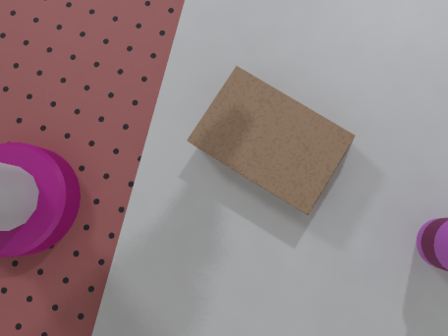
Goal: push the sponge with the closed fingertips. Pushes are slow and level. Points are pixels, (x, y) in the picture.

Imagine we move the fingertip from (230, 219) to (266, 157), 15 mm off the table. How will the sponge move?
It slides along with almost no turn.

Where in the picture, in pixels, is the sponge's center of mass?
(273, 142)
